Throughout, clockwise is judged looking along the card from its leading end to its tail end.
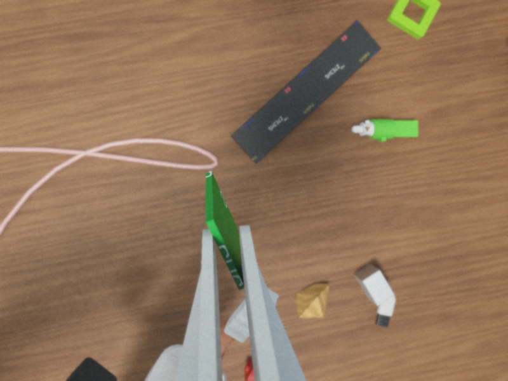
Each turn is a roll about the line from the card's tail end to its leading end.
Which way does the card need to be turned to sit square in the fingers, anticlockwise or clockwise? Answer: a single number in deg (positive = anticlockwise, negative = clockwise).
+17
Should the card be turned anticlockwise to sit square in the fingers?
yes
